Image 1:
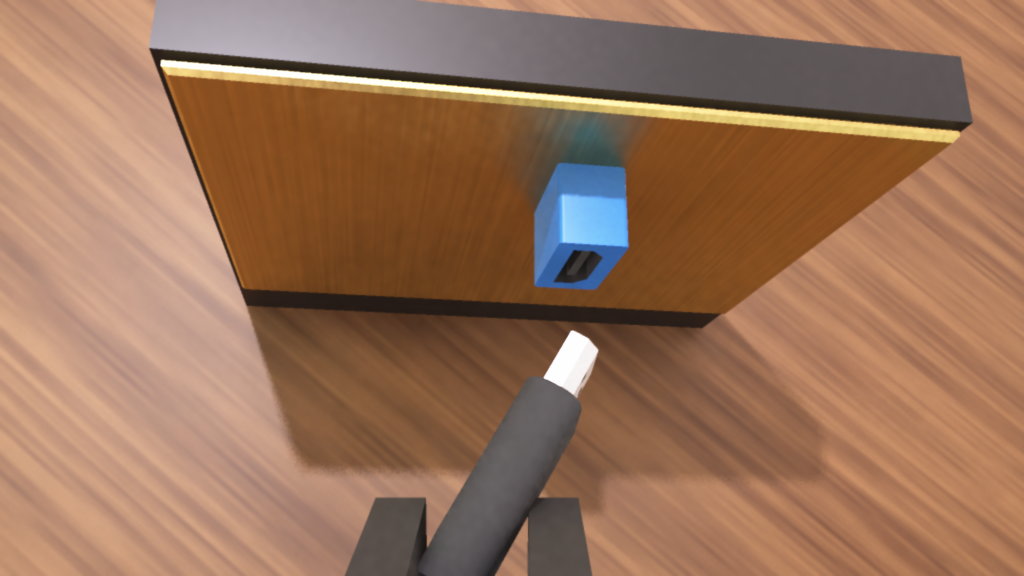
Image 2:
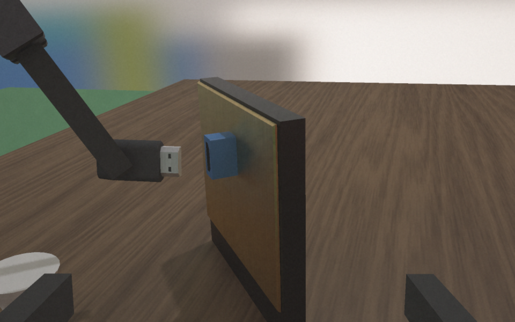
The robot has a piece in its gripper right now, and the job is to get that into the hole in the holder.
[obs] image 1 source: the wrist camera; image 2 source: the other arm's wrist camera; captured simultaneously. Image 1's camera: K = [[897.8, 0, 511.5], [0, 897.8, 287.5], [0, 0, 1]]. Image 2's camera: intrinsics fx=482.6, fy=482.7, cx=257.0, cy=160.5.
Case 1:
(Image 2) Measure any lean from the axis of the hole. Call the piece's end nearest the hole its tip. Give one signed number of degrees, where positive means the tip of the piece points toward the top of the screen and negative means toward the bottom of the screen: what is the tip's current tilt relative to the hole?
-11
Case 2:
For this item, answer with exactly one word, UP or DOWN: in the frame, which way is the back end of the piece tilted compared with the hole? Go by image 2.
UP
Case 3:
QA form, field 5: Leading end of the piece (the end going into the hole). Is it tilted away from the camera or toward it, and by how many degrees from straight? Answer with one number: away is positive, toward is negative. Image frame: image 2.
-29°
